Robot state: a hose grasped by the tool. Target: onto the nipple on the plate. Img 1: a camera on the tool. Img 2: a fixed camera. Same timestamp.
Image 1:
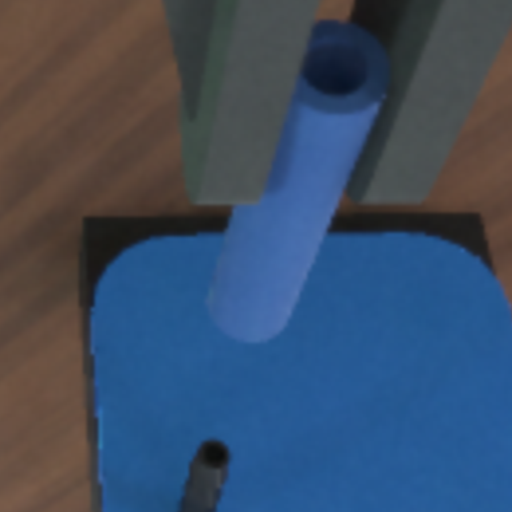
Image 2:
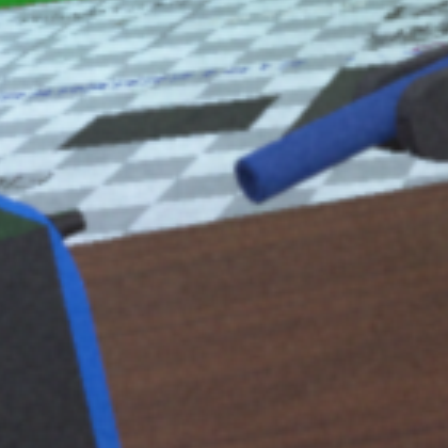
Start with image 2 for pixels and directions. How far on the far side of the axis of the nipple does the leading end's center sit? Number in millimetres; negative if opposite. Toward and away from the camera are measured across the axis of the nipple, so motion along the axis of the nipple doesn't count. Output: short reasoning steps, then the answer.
Image 2: leading end at x=247, y=182, nipple at x=80, y=219
Image 1: leading end at x=248, y=304, nipple at x=214, y=453
Let g be the gap along the axis, d the offset away from image 2's camera, and s the offset downward in image 2
s ≈ 2.5 mm
In image 2 it looks 26.7 mm out along the axis: 0.93 g - 0.38 d = 26.7
In image 1 it looks -1.0 mm across the axis (right is positive): -1.0 d - 0.08 s = -1.0
Solving: g = 29.0 mm, d = 0.8 mm
So: 0.8
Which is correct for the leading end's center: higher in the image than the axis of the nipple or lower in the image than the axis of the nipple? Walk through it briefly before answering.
Leading end at x=247, y=182, nipple at x=80, y=219
Gap along the axis ≈ 29.2 mm
Pushed straight on, it lands at x=84, y=236
Its miss has a component of 16.8 px down in the image
Scale that way ≈ 6.66 px/mm
Offset = 16.8 / 6.66 = 2.5 mm
So: lower
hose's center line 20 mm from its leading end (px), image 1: x=280, y=216
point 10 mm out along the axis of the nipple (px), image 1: x=225, y=414
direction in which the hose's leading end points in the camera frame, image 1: [0.00, 0.47, 0.88]
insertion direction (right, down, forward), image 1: [-0.01, 0.57, 0.82]
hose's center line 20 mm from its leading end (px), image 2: x=346, y=133
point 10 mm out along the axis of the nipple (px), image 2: x=138, y=200
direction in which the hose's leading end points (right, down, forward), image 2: [-0.77, 0.42, -0.49]
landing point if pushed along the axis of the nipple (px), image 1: x=211, y=432
